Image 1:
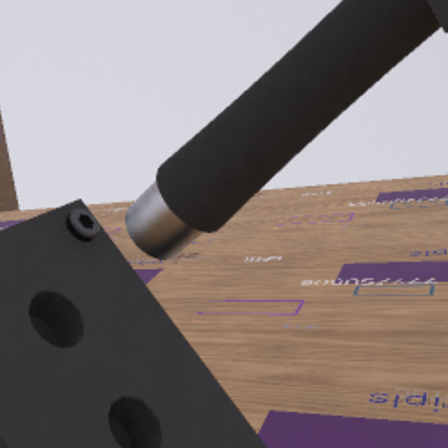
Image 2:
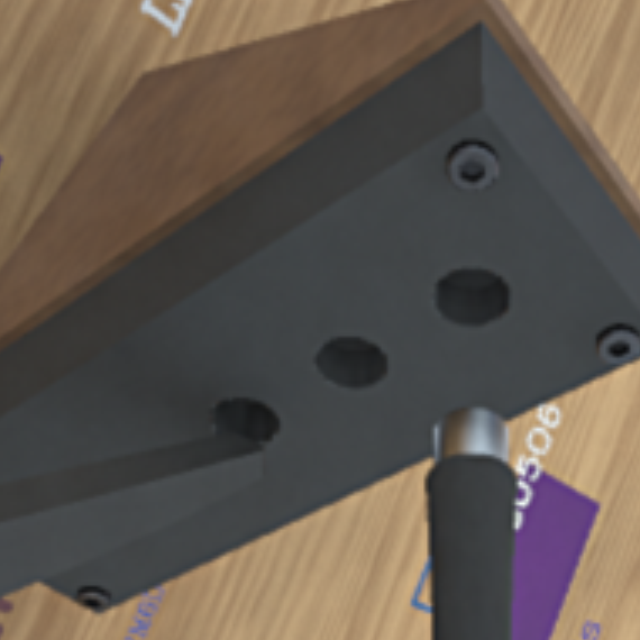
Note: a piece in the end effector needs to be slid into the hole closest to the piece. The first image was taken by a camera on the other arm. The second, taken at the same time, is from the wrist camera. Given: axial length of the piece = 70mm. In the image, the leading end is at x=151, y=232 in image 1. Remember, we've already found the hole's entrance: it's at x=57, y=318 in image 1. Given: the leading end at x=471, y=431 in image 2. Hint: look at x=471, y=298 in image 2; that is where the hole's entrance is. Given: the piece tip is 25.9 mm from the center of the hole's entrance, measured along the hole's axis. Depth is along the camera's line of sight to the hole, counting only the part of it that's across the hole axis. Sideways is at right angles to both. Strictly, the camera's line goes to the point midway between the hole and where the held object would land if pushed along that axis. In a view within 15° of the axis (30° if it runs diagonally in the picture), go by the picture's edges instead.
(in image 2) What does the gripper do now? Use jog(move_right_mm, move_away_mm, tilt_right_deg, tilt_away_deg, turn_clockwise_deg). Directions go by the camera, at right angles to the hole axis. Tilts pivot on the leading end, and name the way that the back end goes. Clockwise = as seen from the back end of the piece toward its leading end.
jog(0.0, 0.0, 0, 0, 0)

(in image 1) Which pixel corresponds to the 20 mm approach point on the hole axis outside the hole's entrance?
x=126, y=255

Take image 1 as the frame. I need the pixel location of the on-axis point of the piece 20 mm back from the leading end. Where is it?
x=252, y=139

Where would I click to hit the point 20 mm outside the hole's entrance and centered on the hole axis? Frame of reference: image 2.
x=471, y=398

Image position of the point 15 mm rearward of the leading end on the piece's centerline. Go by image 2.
x=471, y=523

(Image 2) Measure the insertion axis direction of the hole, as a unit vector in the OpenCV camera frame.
[0.00, -0.79, 0.61]

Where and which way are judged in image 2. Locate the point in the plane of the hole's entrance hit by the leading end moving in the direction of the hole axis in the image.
x=471, y=298

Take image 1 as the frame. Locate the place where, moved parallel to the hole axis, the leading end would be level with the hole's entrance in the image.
x=57, y=318
